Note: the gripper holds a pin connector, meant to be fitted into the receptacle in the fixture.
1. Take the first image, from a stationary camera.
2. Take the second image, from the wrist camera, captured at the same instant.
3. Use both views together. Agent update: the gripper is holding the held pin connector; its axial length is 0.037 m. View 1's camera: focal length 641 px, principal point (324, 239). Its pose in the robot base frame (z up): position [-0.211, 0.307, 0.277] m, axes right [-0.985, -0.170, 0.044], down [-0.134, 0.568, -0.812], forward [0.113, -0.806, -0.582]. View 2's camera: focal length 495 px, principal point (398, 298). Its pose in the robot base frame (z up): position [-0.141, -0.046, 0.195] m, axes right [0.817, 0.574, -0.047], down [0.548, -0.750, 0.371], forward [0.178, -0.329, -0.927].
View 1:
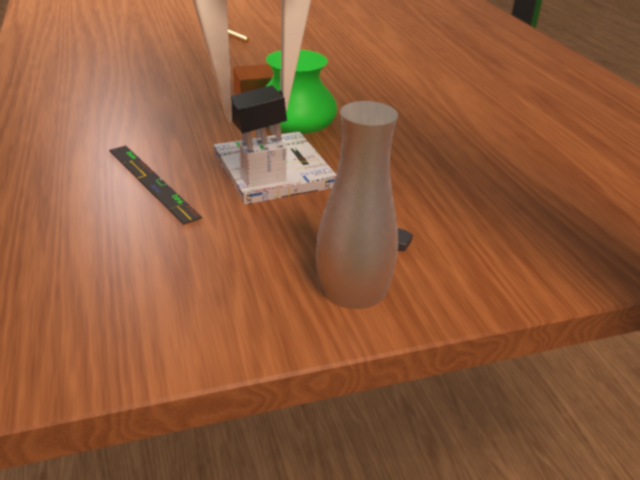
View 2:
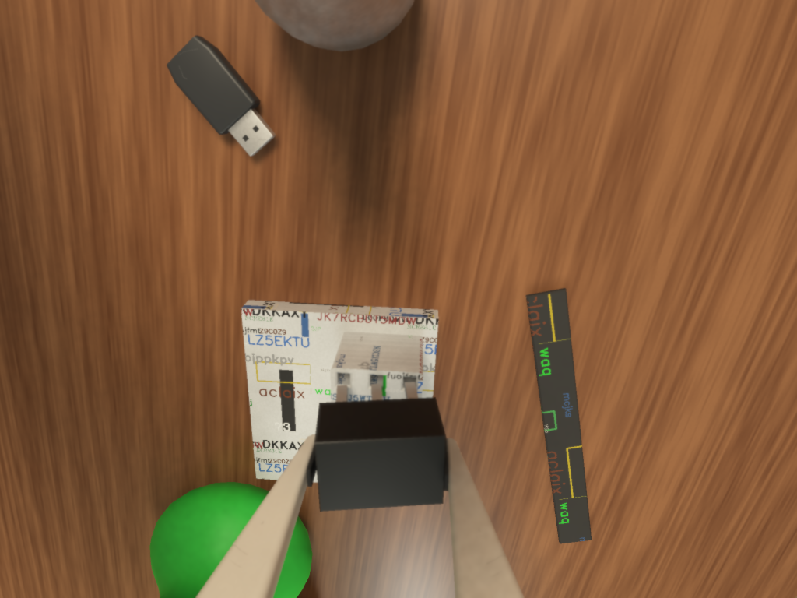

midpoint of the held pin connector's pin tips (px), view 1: (262, 140)
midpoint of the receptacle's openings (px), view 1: (262, 144)
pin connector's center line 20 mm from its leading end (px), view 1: (258, 117)
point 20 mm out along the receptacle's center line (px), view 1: (262, 121)
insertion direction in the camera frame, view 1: [-0.04, 0.81, 0.58]
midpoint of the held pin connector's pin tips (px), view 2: (376, 402)
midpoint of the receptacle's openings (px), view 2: (376, 395)
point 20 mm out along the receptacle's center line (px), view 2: (370, 429)
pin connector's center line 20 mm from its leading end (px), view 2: (378, 437)
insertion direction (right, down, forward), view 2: [0.05, -0.37, 0.93]
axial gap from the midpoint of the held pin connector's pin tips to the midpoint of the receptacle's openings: 4.0 mm
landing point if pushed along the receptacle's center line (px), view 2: (377, 396)
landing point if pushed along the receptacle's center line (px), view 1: (262, 144)
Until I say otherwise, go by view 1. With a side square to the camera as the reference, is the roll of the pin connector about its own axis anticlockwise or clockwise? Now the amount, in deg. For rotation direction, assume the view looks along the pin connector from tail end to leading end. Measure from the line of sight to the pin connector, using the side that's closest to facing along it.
anticlockwise, 17°
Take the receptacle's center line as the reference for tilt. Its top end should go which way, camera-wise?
Away from the camera.
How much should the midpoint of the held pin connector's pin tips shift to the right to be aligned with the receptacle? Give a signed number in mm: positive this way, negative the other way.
0.6
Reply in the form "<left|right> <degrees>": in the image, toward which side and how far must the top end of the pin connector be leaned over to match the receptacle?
right 7
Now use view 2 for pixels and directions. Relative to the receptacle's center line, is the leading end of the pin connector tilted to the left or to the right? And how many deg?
left, 7°
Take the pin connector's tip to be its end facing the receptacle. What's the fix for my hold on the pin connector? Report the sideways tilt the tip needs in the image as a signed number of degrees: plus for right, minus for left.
7°
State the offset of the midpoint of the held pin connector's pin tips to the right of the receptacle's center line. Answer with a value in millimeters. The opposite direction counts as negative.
0.6
